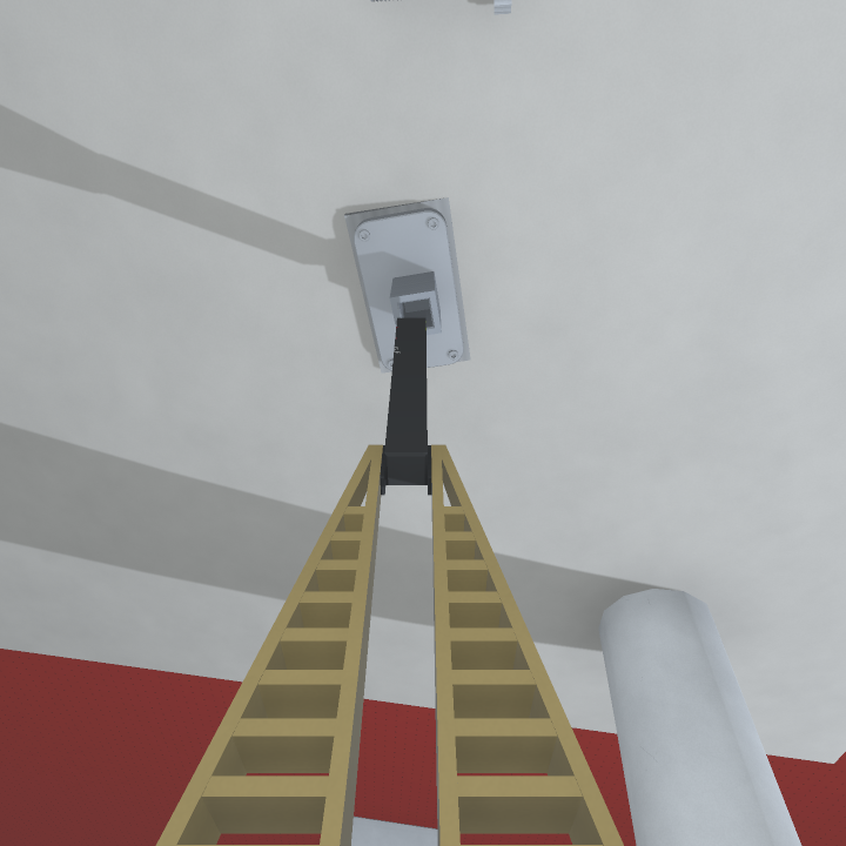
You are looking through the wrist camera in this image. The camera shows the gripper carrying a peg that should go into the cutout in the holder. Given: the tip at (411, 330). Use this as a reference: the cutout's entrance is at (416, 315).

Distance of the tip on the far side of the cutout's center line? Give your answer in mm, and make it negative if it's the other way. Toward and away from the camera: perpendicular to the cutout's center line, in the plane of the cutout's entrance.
1.9

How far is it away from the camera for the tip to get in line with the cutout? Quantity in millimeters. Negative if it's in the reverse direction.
-1.9

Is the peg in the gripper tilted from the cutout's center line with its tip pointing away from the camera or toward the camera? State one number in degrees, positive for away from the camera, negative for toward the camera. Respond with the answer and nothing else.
-2

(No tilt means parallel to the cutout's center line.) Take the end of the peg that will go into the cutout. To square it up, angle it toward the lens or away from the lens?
Away from the lens

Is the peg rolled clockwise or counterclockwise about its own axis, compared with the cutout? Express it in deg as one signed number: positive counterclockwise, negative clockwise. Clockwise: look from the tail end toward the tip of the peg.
-10

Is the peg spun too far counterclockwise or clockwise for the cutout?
Clockwise

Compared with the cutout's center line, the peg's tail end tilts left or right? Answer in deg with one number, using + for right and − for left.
1
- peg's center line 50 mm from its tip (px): (409, 395)
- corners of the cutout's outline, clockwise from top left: (398, 303), (428, 299), (433, 327), (404, 331)
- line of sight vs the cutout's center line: 22 degrees
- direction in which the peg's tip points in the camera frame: [0.00, -0.57, 0.82]
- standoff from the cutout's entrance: 11.4 mm
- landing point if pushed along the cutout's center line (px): (412, 319)
